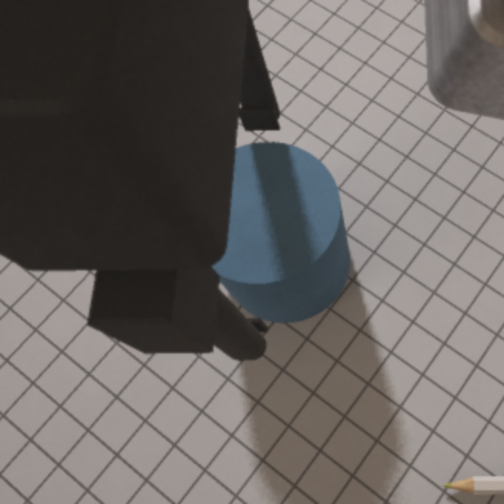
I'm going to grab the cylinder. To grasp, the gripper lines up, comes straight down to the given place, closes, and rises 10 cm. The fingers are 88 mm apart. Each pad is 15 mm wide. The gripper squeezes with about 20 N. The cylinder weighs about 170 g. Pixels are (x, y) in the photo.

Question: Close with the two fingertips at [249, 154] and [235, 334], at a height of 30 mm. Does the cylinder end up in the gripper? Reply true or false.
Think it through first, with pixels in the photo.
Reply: Way in: clear.
The fingers overlap it by 32 mm from their tips.
Width at the pads: 60 mm
Once gripped, the pads press on it about 20° from head-on.
Weight: about 170 g
Center of mass: [276, 238], 16 mm horizontally from the middle of where it's gripped
The pads can hold that.
Answer: true
